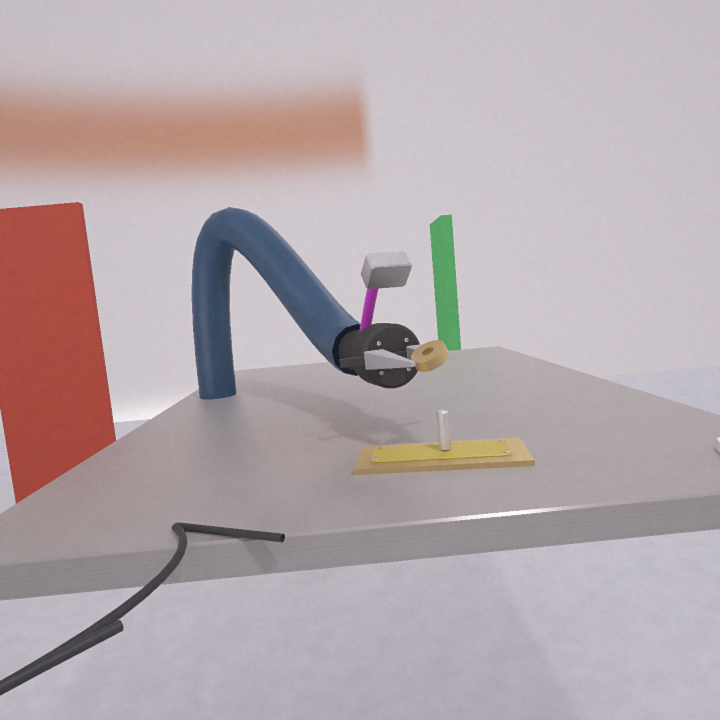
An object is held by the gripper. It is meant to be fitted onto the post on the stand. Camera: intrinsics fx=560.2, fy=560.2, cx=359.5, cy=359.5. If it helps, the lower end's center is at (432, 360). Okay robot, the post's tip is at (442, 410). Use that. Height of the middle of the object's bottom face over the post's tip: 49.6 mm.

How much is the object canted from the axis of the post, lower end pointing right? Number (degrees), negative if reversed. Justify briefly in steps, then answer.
Lower end at (432, 360)
10 mm back along its center line: (428, 352)
If it were straight, that would be at (431, 350)
The difference has a component of 3.4 px left
At about 1.0 px/mm, that's 3.4 / 1.0 = 3.4 mm
Its top leans asin(3.4 / 10) = 20° that way, so its lower end points right
Answer: 20

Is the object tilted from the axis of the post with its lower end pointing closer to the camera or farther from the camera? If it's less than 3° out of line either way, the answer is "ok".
Farther

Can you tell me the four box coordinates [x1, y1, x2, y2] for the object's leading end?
[415, 349, 449, 372]

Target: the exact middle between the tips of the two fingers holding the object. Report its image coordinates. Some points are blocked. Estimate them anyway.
(428, 362)

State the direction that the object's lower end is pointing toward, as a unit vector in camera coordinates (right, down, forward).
[0.46, 0.78, 0.43]

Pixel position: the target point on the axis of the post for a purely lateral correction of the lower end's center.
(438, 361)

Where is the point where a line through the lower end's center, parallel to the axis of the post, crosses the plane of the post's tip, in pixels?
(436, 408)
